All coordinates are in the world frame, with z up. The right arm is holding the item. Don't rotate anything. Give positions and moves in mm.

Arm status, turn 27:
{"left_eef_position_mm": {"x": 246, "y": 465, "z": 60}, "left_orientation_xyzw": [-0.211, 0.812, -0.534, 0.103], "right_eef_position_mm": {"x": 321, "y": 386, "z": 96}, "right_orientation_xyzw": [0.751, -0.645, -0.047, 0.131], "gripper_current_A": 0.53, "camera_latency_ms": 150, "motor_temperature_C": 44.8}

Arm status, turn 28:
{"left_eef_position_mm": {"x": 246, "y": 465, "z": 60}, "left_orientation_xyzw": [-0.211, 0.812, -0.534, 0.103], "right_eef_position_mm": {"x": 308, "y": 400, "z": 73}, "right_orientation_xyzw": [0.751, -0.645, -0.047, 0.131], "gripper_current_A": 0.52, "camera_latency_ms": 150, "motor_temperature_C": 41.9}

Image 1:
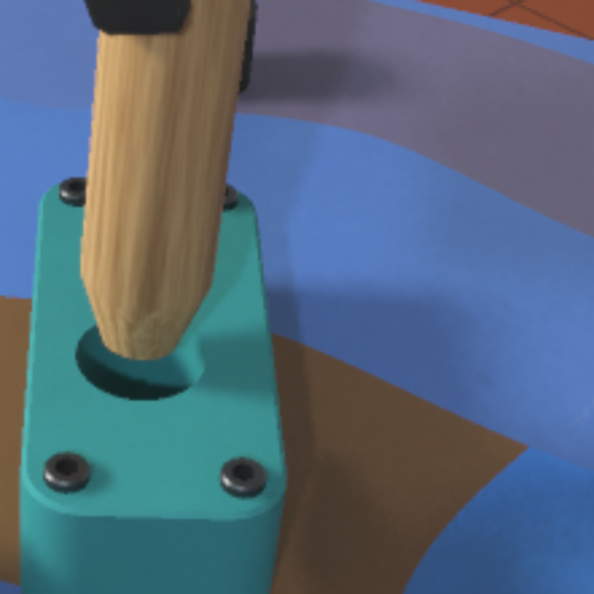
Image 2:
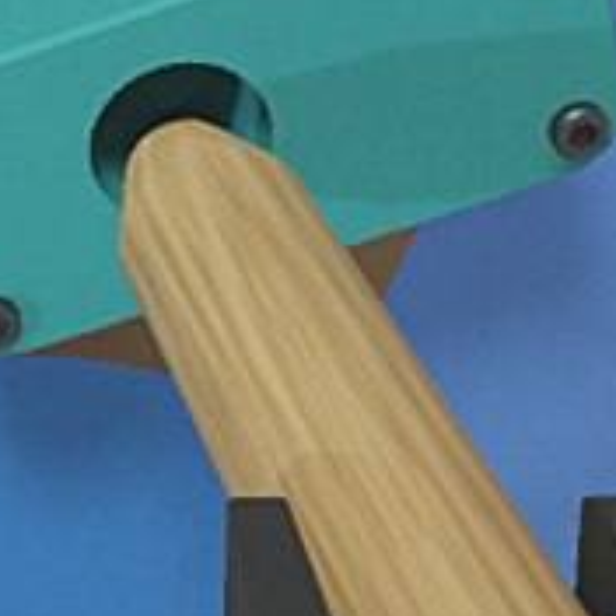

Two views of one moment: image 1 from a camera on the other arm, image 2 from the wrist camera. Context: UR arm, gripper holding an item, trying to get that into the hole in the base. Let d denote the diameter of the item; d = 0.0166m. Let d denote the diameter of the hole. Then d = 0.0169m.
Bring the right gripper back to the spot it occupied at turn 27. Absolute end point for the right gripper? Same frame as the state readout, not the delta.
{"x": 321, "y": 386, "z": 96}
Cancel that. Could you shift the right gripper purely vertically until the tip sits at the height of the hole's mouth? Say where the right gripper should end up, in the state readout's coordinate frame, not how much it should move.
{"x": 308, "y": 400, "z": 69}
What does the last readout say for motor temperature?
41.9 C
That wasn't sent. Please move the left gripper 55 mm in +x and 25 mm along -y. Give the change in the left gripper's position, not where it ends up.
{"x": 55, "y": -25, "z": 0}
